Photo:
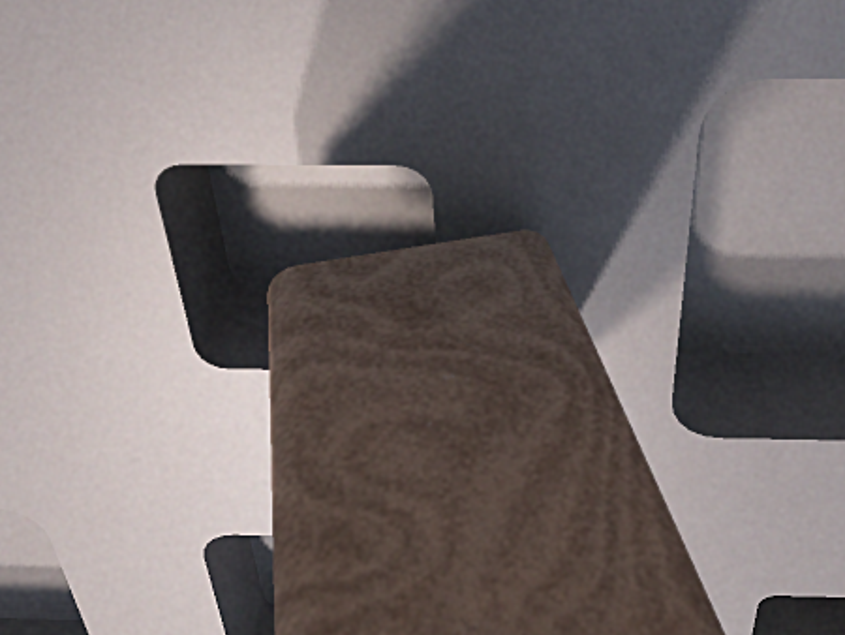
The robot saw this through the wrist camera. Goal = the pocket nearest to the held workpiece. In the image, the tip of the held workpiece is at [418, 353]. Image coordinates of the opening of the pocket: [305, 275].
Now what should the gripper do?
Swing the held workpiece's rear end 15.0 deg to the left and 4.6 deg away from the viewer, pivoting on its leading end. Shift the held workpiece 13.8 mm to the left and 1.0 mm toward the viewer. Then slide it straight in.
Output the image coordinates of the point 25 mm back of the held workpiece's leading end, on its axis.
[466, 572]
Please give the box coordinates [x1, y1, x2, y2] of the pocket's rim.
[148, 164, 444, 372]
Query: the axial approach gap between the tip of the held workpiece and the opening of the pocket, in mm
6.7 mm
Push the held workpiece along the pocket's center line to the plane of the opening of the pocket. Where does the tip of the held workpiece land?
[425, 308]
